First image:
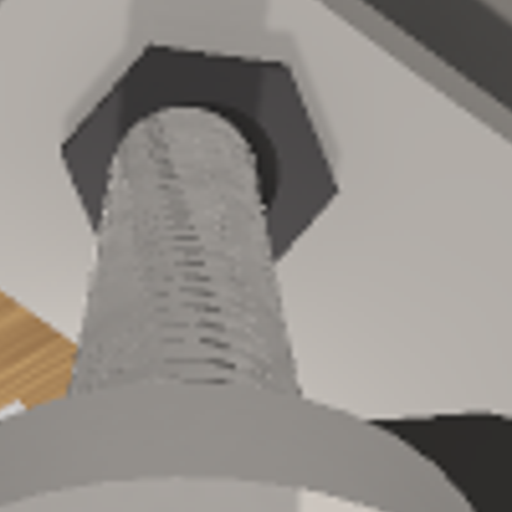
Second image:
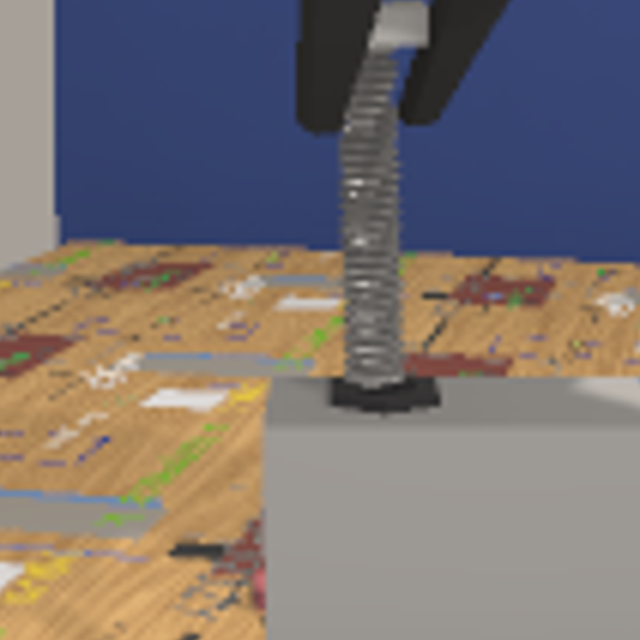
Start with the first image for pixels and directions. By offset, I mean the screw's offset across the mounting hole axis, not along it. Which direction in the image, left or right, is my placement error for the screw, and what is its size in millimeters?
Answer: Left, 1.4 mm
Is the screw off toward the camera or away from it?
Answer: toward
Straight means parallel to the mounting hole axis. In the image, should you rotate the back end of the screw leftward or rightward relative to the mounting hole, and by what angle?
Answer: Rightward, 2°
